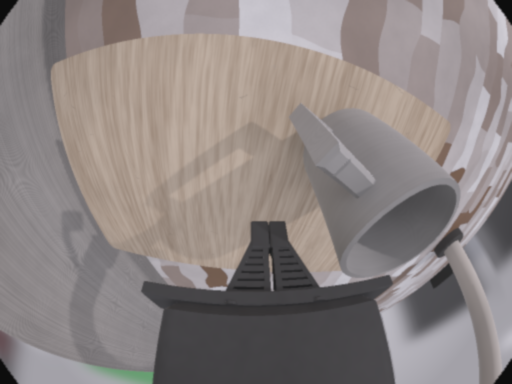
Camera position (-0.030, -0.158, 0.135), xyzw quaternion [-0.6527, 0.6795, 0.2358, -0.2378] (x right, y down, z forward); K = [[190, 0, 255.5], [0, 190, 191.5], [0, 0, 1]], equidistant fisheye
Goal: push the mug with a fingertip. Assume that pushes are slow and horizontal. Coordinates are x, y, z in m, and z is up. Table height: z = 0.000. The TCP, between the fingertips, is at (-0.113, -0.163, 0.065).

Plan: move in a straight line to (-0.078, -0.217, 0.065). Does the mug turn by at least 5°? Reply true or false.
true

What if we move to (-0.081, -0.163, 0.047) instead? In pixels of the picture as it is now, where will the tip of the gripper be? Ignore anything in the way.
(266, 162)

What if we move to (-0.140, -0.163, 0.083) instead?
(268, 276)
